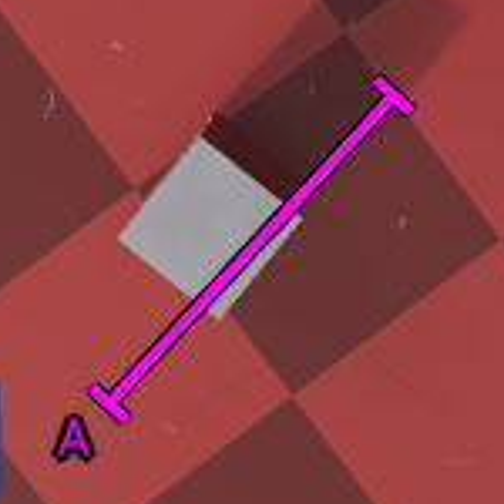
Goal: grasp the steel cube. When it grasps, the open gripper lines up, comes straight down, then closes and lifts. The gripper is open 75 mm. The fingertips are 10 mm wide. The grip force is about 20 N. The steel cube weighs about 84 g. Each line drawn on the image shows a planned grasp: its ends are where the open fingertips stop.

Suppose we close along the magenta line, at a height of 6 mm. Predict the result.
It's held firmly, and lifts cleanly.
